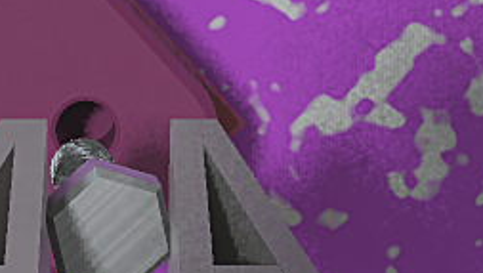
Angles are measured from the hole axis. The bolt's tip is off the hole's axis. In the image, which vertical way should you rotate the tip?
Down

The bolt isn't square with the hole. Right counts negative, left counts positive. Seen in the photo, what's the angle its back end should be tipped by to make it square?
6°
